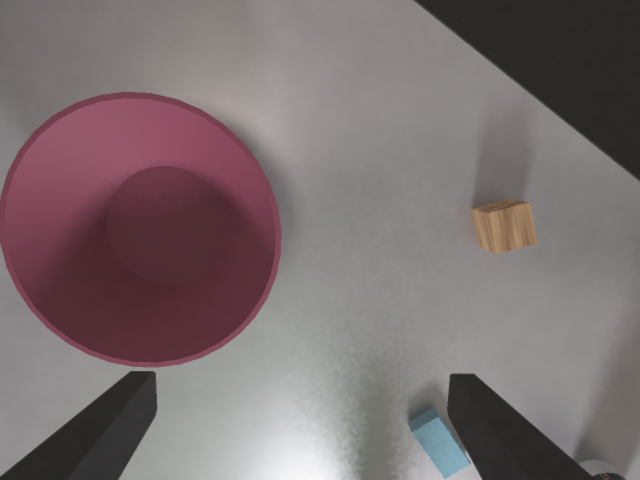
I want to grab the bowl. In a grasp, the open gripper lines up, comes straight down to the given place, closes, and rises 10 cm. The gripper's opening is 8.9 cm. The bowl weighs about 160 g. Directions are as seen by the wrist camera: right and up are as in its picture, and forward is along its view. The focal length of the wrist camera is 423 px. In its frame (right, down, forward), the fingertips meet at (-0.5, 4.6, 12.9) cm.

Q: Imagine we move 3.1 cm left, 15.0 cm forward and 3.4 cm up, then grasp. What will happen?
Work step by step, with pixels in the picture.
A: Open fingertips: (197, 257) and (332, 259)
Their height above the table: 2.9 cm
Way in: clear.
The fingers overlap it by 2.2 cm from their tips.
Width at the pads: 2.3 cm
Once gripped, the pads press on it about 25° from head-on.
Weight: about 160 g
Center of mass: (159, 230), 7.3 cm horizontally from the middle of where it's gripped
That's more twist than the pads can resist.
Answer: It swings in the fingers, since they grip too far from its center of mass.
